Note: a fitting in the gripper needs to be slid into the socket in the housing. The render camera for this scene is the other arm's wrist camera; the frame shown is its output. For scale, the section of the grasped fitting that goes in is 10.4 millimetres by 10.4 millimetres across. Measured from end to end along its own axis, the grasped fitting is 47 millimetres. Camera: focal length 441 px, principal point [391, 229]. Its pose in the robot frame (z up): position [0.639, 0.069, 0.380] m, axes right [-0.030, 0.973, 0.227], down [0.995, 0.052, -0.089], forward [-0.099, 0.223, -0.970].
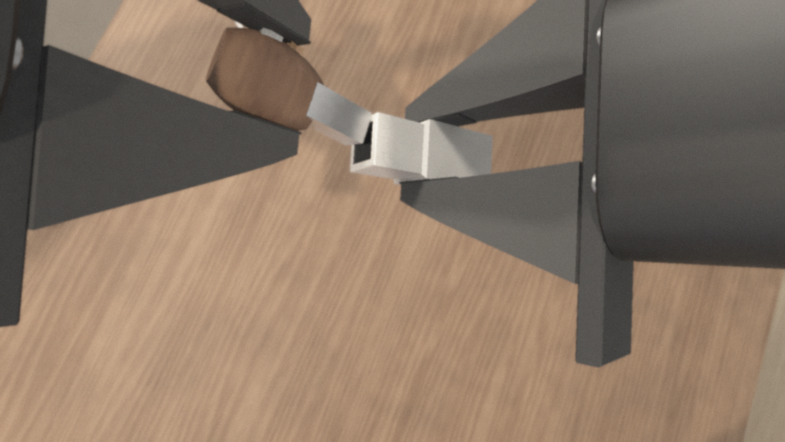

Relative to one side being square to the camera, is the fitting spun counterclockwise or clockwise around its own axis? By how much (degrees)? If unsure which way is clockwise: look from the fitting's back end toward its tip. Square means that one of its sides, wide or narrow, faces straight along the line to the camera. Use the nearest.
Counterclockwise, 18°
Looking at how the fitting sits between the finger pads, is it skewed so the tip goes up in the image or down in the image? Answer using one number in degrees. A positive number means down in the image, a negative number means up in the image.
13
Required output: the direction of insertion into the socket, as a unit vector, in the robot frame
[0.00, 0.94, -0.33]
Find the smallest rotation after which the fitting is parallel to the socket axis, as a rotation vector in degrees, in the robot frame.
[5, 4, 12]
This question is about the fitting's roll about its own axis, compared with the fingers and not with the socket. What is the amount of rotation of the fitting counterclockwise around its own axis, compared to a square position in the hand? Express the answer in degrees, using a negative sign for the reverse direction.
0
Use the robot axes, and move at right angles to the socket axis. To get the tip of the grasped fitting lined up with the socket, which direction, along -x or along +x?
+x
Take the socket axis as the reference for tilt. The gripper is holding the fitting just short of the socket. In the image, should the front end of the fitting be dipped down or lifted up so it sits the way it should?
up
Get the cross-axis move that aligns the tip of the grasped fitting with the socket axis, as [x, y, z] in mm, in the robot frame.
[4.1, -0.1, -0.3]
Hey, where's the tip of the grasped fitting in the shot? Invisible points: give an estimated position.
[359, 130]
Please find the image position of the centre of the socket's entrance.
[362, 143]
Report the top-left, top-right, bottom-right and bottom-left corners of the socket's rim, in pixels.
[355, 129], [372, 122], [370, 158], [353, 163]
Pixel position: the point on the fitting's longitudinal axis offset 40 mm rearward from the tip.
[242, 68]
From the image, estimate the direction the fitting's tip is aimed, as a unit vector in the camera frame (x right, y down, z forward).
[0.76, 0.30, 0.57]
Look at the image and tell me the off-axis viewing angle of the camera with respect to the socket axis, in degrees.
63°
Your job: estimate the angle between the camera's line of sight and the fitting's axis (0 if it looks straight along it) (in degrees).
64°
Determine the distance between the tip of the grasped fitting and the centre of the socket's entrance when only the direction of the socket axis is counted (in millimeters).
1.6 mm
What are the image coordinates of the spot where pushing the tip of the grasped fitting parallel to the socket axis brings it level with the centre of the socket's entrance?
[363, 131]
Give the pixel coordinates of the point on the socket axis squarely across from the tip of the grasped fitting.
[358, 142]
